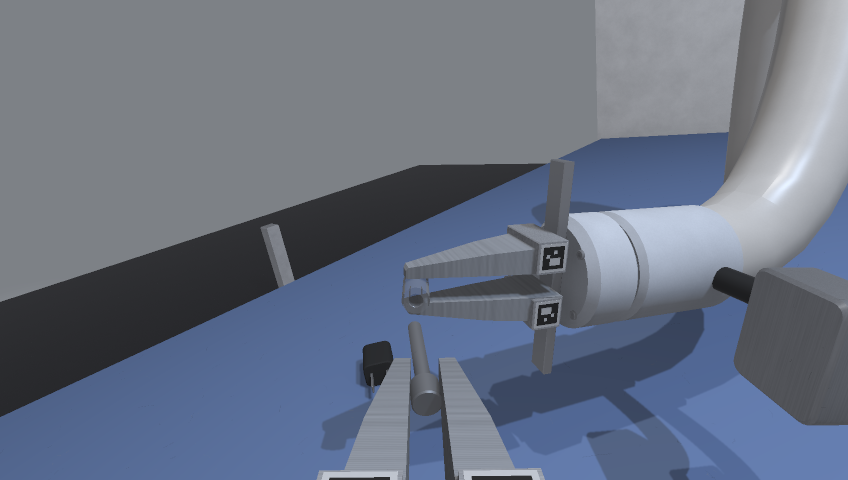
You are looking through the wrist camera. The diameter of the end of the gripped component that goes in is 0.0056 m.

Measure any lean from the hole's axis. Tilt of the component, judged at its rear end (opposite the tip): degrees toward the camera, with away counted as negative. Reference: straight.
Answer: -3°
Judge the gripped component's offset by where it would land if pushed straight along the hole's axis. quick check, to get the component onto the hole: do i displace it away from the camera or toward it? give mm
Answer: toward the camera, 1.1 mm
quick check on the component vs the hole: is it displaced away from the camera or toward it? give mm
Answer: away from the camera, 1.1 mm
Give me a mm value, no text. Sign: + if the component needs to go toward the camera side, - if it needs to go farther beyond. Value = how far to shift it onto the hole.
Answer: 1.1
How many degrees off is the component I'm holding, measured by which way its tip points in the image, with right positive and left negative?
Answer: -6°
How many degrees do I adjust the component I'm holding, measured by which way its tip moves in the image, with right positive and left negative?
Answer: 6°
